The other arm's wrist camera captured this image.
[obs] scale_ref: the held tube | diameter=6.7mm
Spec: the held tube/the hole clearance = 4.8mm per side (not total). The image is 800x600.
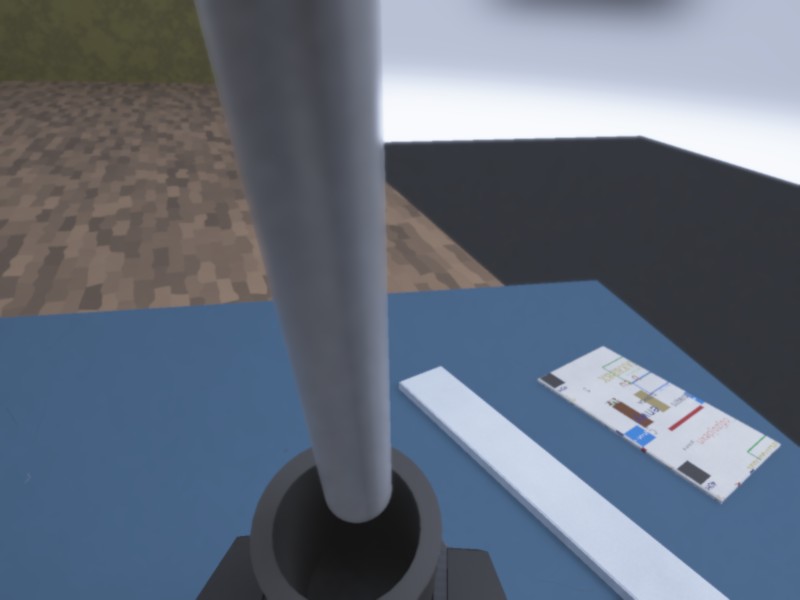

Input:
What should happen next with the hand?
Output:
It's lined up and straight, so slide it straight in.

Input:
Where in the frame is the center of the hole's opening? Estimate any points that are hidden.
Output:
(346, 525)

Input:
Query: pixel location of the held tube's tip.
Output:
(358, 488)

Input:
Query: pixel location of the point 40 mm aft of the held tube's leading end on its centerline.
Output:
(308, 129)

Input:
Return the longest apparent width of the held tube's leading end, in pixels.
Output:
67 px

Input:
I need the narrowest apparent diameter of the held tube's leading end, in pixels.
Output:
64 px

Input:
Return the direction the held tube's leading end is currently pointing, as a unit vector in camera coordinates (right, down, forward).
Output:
[0.00, 0.66, 0.75]

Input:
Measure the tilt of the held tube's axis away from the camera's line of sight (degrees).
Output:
23 degrees

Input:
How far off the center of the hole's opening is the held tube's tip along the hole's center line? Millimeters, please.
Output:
7.9 mm

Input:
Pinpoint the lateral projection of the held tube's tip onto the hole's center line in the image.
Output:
(341, 497)

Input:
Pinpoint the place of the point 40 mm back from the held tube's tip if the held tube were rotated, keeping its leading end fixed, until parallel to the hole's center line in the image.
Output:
(307, 130)

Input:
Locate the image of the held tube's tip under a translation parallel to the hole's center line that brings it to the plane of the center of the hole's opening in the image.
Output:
(362, 516)
